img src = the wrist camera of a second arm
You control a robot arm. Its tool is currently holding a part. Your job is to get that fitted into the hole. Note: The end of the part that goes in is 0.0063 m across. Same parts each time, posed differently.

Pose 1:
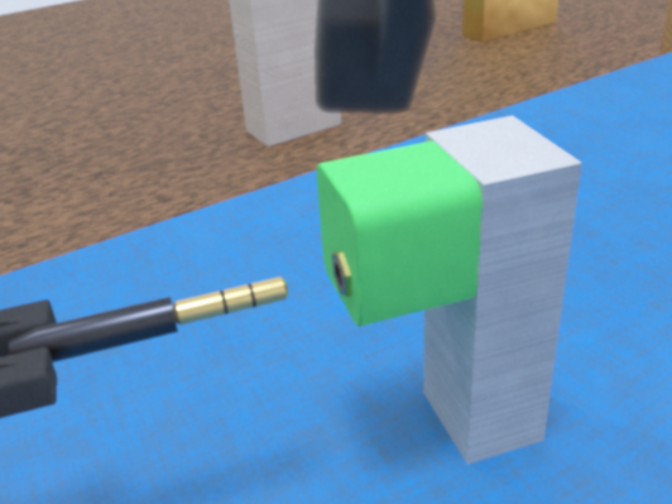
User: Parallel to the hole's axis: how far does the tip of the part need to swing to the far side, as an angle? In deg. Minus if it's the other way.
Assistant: 0
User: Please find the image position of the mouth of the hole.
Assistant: (338, 274)
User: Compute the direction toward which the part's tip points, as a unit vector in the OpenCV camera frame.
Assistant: [0.95, -0.21, 0.21]
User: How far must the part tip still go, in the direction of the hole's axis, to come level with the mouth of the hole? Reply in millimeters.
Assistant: 14.8 mm

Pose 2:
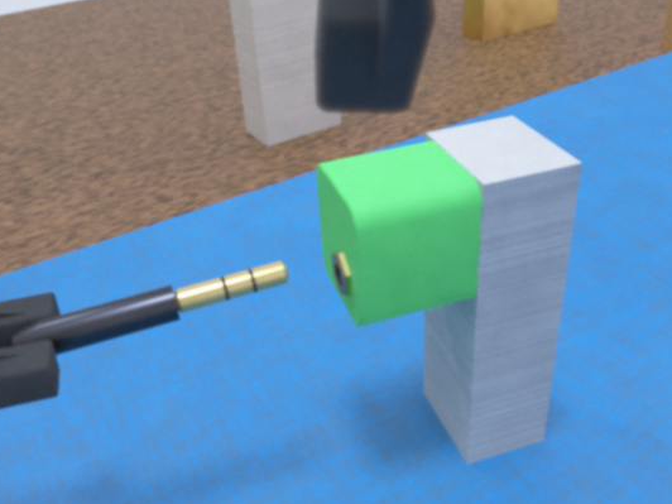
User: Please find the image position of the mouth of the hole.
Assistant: (338, 274)
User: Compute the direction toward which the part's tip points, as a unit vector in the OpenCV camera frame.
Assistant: [0.94, -0.25, 0.21]
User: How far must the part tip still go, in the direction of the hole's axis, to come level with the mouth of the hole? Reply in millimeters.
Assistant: 13.7 mm

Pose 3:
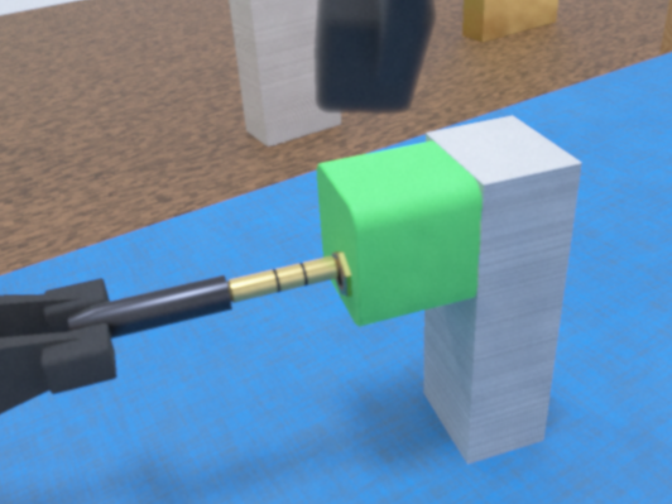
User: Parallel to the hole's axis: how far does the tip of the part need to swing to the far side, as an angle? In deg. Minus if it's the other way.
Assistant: 0
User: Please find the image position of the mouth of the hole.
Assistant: (338, 274)
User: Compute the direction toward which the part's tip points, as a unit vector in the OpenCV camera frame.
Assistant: [0.95, -0.21, 0.21]
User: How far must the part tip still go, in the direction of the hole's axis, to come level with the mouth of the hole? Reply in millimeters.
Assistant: 0.2 mm

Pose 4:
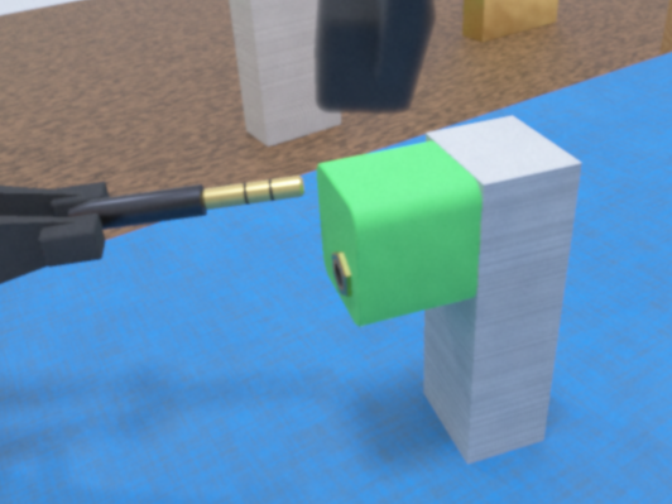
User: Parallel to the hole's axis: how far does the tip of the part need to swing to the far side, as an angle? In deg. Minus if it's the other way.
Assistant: 15
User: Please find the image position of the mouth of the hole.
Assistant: (338, 274)
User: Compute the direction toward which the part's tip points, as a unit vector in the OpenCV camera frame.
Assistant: [0.99, -0.14, -0.05]
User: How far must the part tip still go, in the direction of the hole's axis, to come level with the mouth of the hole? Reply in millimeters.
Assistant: 0.8 mm

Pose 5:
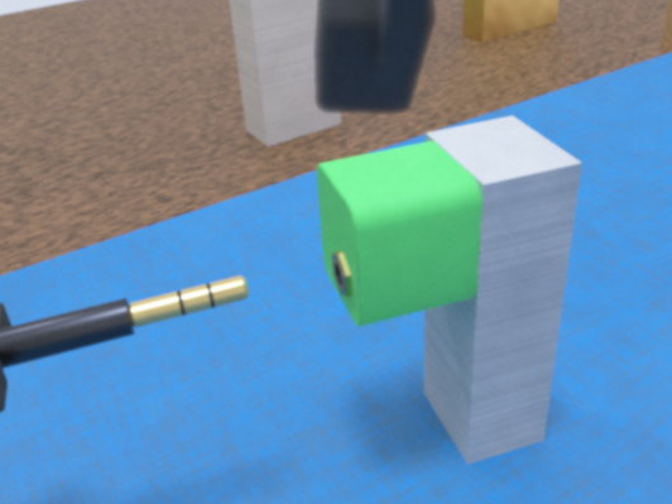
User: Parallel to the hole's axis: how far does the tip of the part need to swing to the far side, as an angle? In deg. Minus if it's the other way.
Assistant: 1
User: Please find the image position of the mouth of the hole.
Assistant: (338, 274)
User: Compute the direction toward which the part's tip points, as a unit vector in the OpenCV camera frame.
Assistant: [0.95, -0.23, 0.19]
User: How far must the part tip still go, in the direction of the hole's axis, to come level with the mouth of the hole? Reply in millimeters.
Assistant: 25.4 mm
